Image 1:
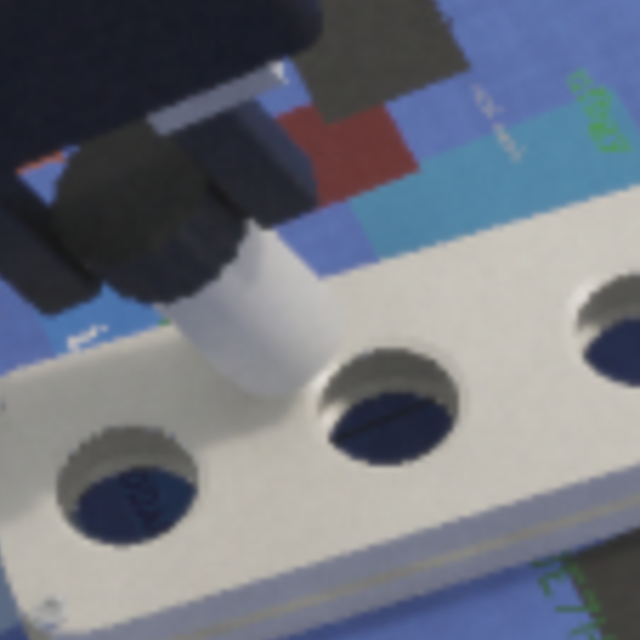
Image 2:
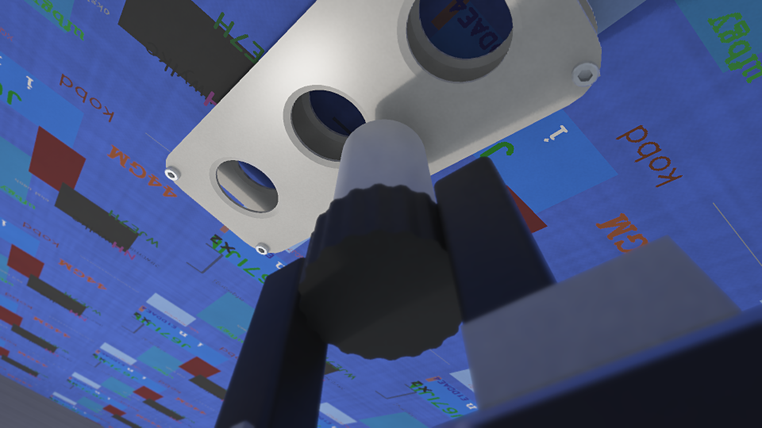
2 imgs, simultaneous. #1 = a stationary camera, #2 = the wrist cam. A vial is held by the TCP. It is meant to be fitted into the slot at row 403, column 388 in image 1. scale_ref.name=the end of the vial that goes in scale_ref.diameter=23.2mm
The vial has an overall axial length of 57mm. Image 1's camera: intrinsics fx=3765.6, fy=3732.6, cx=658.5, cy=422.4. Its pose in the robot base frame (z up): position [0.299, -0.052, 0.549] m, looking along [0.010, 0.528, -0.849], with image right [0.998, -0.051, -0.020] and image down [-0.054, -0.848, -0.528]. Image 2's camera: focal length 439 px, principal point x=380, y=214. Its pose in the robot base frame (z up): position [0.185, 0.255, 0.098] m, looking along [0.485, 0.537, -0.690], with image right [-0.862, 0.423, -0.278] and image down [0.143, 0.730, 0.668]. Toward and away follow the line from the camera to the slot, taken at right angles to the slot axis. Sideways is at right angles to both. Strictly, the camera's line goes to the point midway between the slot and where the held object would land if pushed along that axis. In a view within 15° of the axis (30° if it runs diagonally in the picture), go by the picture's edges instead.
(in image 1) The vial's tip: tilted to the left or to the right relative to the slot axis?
Right

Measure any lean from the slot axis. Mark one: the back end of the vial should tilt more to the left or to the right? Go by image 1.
right

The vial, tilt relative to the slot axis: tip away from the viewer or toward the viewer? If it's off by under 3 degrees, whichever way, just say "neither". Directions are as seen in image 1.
neither

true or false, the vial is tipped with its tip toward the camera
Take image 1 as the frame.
false

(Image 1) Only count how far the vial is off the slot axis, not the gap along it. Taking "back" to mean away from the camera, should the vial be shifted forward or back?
forward

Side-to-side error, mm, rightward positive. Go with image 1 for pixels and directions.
-15.7 mm

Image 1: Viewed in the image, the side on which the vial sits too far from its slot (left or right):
Left
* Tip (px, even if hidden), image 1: x=284, y=339
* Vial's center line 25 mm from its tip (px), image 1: x=219, y=275
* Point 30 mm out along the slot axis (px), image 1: x=373, y=308
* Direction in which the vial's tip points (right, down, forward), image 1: [0.35, 0.42, 0.84]
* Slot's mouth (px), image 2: x=327, y=129
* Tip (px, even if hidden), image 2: x=383, y=158
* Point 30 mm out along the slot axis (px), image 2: x=284, y=194
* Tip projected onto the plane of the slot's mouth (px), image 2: x=391, y=142
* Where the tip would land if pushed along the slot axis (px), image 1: x=289, y=363
